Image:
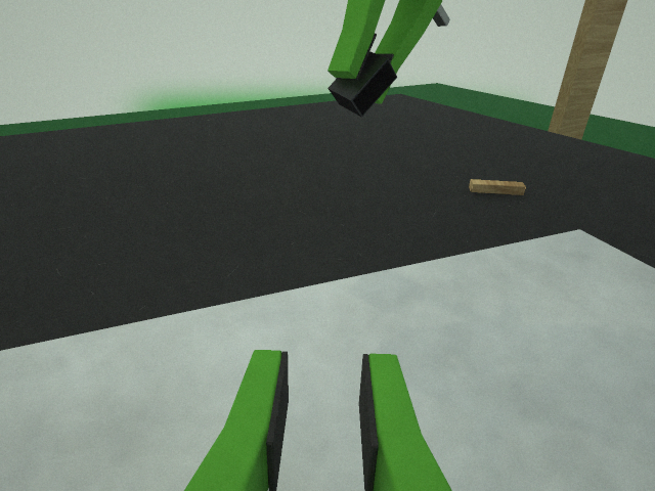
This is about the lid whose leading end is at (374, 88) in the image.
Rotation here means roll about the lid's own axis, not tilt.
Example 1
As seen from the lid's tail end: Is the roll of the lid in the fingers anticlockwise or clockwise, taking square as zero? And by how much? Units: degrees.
12 degrees anticlockwise

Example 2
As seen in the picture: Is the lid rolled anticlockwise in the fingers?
no
